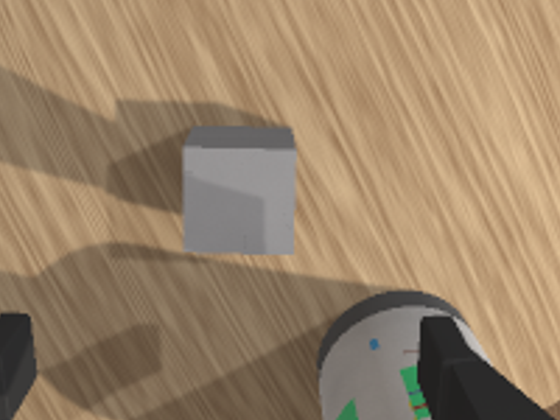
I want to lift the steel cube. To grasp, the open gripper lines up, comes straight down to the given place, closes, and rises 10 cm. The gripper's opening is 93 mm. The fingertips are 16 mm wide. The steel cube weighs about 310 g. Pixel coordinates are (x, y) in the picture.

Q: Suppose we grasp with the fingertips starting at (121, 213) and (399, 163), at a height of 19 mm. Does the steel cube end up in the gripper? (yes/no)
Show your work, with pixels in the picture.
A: Way in: clear.
The fingers overlap it by 16 mm from their tips.
Width at the pads: 35 mm
Once gripped, the pads press on it about 5° from head-on.
Weight: about 310 g
Center of mass: (240, 187), 2 mm horizontally from the middle of where it's gripped
The pads can hold that.
Answer: yes
